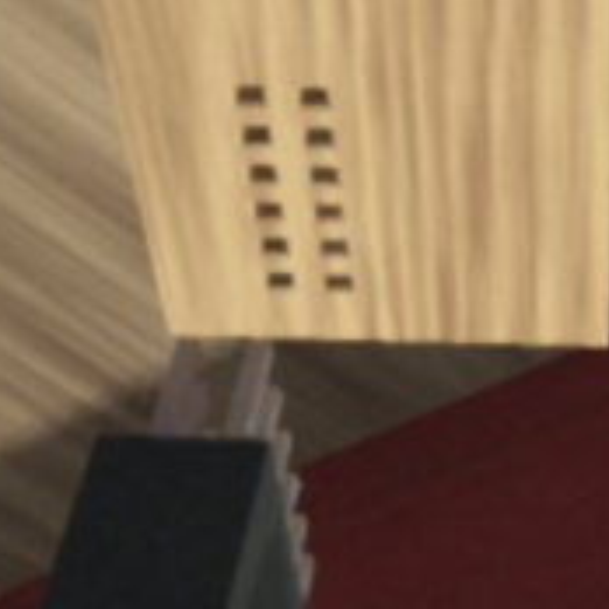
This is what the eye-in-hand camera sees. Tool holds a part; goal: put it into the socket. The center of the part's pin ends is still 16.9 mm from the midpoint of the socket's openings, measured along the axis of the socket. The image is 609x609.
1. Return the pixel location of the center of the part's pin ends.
[249, 457]
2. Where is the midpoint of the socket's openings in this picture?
[293, 195]
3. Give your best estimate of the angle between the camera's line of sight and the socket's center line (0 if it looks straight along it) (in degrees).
55°
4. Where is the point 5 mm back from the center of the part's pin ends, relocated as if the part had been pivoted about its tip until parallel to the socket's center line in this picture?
[232, 549]
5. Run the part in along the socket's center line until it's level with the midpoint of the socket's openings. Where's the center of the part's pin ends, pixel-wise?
[299, 186]
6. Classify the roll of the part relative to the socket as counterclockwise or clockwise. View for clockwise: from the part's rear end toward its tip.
Counterclockwise
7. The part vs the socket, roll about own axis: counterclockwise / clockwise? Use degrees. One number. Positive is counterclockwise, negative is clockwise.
3
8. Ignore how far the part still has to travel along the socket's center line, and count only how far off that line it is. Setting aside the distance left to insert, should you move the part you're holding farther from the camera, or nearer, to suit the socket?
Farther
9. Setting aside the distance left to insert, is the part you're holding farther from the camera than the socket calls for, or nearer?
Nearer
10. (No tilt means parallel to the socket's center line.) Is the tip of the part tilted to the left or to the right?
The tip is tilted to the right.
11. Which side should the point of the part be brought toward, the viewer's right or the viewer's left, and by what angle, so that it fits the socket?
The viewer's left, 4°
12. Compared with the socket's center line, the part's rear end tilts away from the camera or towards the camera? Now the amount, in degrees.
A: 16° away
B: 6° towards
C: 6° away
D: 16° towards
B
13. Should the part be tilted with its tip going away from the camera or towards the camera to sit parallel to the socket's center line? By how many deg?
Towards, 6°
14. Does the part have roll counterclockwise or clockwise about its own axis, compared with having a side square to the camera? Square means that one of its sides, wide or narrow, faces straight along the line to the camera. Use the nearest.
Counterclockwise
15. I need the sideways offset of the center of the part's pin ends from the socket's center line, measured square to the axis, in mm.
0.9 mm
